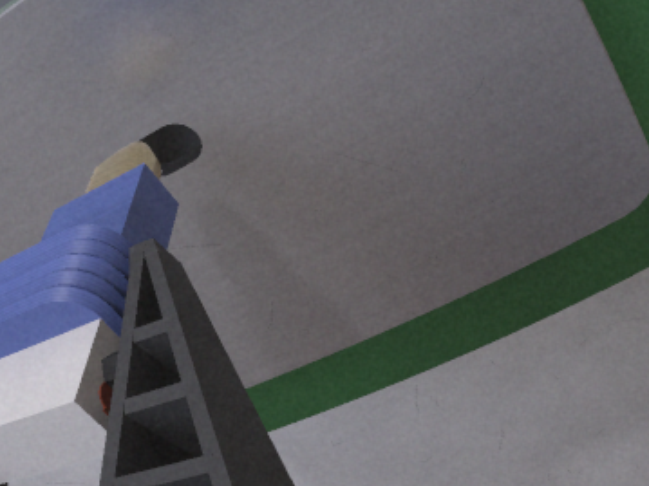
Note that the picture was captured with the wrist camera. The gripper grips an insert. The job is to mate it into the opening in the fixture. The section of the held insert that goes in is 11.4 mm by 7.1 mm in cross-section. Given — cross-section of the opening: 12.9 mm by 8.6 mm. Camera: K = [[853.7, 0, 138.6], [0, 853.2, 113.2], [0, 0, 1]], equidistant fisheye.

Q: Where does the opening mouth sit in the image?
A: x=166, y=150
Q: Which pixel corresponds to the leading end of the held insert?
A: x=133, y=155
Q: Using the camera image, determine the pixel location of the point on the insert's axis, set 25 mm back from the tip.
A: x=96, y=260
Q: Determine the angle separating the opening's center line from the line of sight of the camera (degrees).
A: 37°
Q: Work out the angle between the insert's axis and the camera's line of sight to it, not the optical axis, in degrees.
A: 36°
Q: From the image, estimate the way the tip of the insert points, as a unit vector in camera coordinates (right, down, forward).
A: [0.19, -0.52, 0.83]
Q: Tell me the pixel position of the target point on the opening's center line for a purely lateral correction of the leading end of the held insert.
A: x=159, y=189
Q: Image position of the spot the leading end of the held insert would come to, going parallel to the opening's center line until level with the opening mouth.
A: x=141, y=117
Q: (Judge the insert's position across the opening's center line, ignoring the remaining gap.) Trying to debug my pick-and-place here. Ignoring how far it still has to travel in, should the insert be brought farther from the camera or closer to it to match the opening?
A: Farther
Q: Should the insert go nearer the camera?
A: No
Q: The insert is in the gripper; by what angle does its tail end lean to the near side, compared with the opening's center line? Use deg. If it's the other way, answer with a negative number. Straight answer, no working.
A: 1
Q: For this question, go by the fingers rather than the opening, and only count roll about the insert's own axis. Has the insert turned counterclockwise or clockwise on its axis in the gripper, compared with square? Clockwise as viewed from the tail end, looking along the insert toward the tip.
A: Counterclockwise
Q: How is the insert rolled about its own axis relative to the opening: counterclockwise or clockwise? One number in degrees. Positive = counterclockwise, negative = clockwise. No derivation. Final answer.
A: -1
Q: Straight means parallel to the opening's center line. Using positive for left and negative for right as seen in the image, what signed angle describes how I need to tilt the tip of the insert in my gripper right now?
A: 4°
